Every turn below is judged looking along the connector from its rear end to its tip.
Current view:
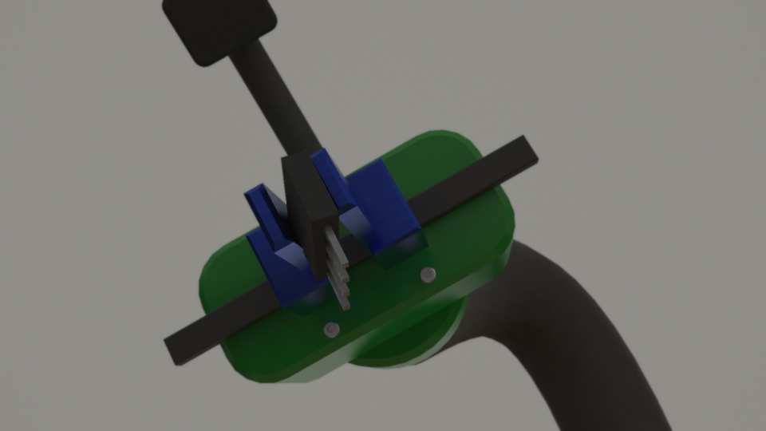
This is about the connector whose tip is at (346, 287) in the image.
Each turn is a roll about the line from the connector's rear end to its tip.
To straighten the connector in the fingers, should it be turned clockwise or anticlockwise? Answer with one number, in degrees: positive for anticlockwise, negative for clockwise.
-20
